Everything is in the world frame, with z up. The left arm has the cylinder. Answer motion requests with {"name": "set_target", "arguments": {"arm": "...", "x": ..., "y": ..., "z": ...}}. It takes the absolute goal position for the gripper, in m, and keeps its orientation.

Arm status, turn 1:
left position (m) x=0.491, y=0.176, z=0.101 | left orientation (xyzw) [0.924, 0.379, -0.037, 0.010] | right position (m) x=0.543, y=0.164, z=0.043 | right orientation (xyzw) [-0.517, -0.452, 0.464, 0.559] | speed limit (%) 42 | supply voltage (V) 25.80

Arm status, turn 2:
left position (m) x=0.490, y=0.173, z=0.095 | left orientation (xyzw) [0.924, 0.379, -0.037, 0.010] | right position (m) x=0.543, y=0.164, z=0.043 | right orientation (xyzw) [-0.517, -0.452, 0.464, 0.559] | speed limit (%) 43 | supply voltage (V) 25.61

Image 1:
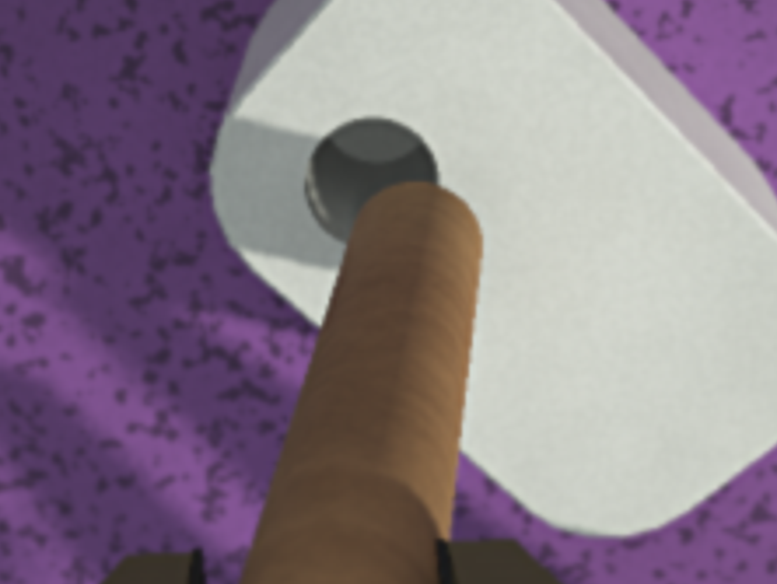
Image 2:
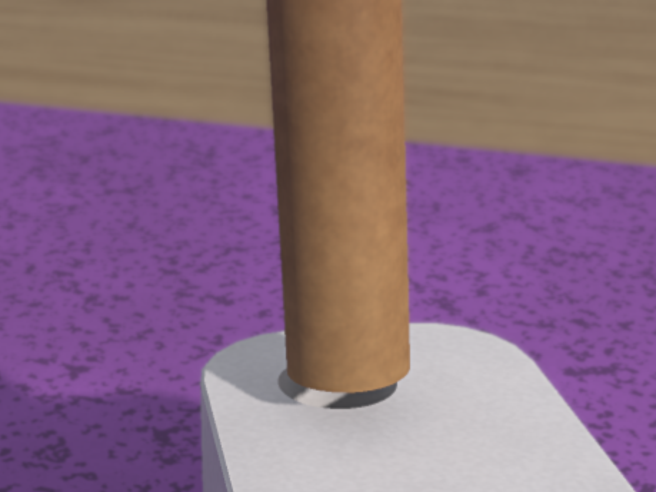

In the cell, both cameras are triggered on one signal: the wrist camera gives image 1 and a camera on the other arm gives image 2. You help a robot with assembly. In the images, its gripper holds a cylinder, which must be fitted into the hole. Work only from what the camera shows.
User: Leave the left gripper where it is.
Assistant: {"name": "set_target", "arguments": {"arm": "left", "x": 0.490, "y": 0.173, "z": 0.095}}
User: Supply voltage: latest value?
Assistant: 25.61 V
